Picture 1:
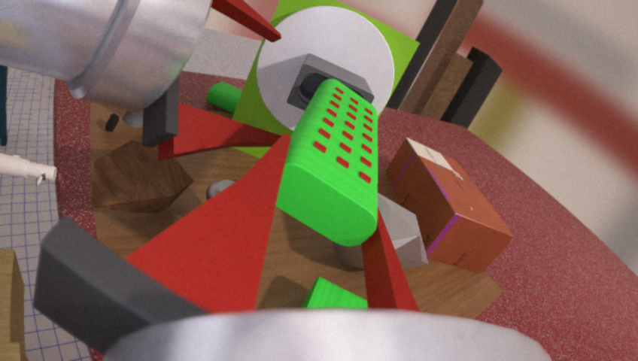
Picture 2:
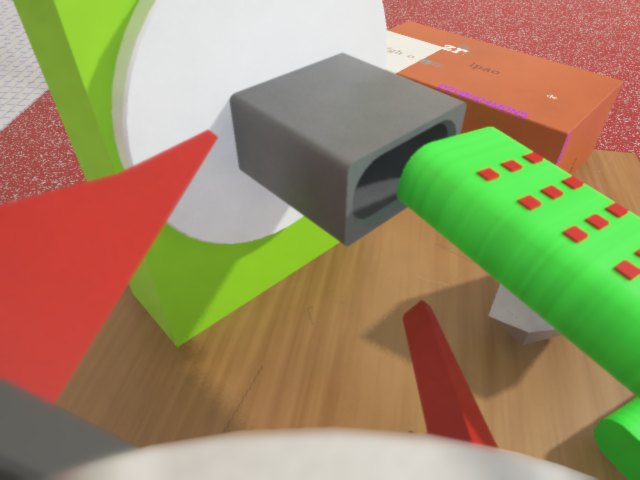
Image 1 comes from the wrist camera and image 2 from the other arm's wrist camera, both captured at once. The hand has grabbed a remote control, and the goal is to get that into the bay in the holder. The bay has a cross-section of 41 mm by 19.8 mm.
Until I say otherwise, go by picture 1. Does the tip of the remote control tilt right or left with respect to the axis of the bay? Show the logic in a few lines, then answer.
Tip at (346, 104)
50 mm back along its center line: (338, 137)
If it were straight, that would be at (352, 134)
The difference has a component of 14.0 px left
At about 2.11 px/mm, that's 14.0 / 2.11 = 6.6 mm
Its back end leans asin(6.6 / 50) = 8° that way, so its tip points right
=> right

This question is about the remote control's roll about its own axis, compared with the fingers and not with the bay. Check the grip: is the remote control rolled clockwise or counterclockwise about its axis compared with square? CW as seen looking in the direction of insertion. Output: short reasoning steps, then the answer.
Across its tip, its midline runs from (319, 85) to (372, 123)
Square in the fingers, that would run from (322, 82) to (369, 126)
So it's rolled about 8° counterclockwise
=> counterclockwise

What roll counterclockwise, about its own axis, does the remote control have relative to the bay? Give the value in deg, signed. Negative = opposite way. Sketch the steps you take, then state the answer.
Across its tip, its midline runs from (319, 85) to (372, 123)
Matched to the bay, that would run from (316, 90) to (375, 119)
So it's rolled about 9° clockwise
=> -9

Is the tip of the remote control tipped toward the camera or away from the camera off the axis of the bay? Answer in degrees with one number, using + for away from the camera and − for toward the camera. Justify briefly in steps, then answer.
If it were straight, the remote control would be seen about 17° from end-on
It's seen about 19° from end-on
Its back end leans 19 - 17 = 2° away from the camera, so its tip points toward the camera
=> -2

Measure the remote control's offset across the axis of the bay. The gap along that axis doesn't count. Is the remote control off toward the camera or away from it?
away
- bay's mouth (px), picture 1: (330, 98)
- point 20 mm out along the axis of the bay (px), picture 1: (330, 108)
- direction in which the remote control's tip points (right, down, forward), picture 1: [0.13, -0.52, 0.84]
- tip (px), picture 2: (448, 163)
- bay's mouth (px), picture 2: (407, 173)
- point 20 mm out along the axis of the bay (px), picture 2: (466, 205)
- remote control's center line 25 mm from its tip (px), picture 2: (519, 214)
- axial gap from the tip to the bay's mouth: 6.6 mm
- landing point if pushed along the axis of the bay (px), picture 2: (429, 153)
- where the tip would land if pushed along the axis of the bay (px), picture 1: (346, 101)

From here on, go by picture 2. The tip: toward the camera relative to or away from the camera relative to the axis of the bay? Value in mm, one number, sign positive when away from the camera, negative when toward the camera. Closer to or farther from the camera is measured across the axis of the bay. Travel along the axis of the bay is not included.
6.0

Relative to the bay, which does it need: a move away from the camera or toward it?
toward
